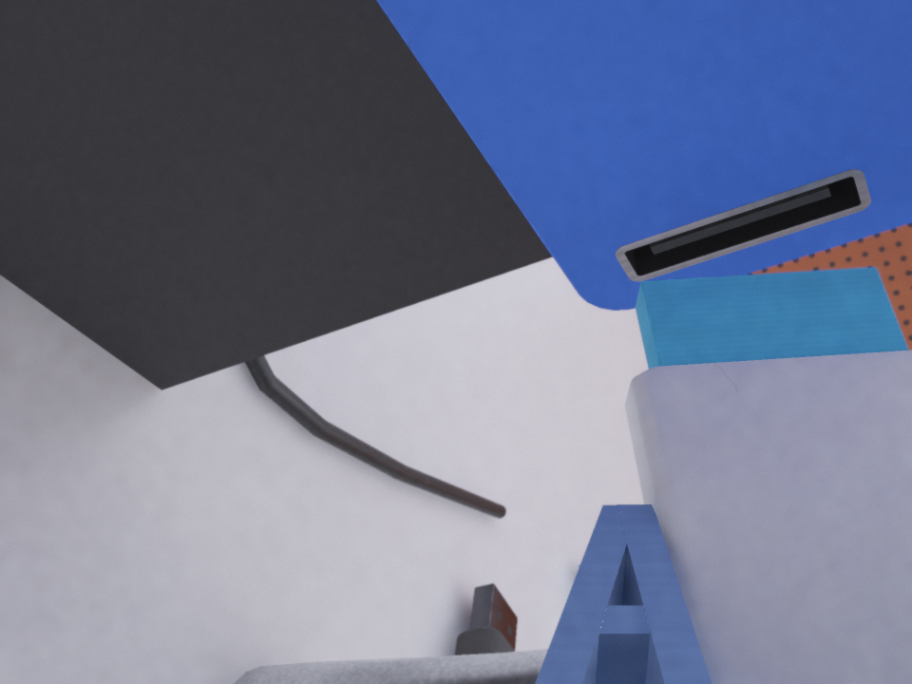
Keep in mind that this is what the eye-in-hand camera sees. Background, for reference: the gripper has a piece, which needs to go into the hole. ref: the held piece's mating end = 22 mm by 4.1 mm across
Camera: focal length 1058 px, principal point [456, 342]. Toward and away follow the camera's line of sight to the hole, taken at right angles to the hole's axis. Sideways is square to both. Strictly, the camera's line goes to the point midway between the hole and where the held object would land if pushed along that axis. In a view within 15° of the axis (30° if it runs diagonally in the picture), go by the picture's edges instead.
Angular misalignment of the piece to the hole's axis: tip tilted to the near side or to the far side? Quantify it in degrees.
Near side, 1°
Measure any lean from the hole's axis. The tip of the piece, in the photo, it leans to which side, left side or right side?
left
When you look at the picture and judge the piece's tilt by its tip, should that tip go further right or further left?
The tip should go further right.
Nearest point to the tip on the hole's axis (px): [754, 286]
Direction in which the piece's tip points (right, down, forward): [-0.08, -0.82, 0.57]
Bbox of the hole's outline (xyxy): [623, 175, 861, 276]
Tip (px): [754, 286]
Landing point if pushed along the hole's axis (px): [739, 228]
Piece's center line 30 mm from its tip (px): [846, 592]
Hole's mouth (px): [739, 228]
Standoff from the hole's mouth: 7.1 mm
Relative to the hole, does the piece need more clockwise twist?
No.
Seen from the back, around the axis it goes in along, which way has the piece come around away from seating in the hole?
Clockwise
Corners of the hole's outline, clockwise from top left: [623, 251], [853, 175], [861, 204], [638, 276]
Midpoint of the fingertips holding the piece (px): [822, 536]
